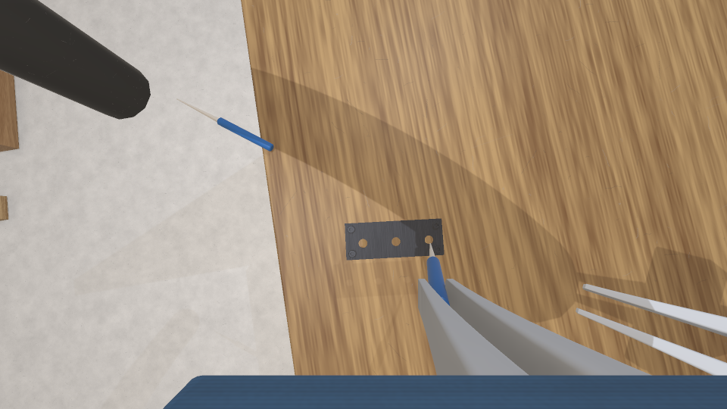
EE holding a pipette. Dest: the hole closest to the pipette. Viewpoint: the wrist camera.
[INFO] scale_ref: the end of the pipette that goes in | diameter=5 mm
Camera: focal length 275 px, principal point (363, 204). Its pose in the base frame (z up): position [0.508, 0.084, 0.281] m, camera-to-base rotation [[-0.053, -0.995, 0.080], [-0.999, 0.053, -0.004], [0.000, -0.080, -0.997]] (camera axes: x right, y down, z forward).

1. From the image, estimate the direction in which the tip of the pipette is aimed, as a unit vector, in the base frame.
[0.16, -0.21, -0.96]

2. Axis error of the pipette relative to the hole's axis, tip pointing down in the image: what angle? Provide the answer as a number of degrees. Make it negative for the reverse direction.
-10

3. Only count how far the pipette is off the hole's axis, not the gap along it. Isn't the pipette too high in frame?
No

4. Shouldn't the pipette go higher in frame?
Yes

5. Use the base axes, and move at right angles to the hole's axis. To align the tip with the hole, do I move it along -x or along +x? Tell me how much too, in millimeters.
+x, 3.1 mm

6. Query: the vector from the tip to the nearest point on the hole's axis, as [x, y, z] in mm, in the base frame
[3.1, 0.2, 0.0]

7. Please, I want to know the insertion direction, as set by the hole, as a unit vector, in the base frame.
[0.00, 0.00, -1.00]

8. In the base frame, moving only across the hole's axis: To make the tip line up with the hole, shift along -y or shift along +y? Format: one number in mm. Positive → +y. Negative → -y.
0.2
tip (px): (430, 243)
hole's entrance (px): (429, 239)
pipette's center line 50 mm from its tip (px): (432, 260)
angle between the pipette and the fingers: 13 deg
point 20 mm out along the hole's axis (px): (435, 241)
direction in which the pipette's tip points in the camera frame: [0.20, -0.10, 0.97]
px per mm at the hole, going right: 1.1
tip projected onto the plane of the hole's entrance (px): (429, 243)
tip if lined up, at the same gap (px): (429, 240)
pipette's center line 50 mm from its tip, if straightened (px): (447, 248)
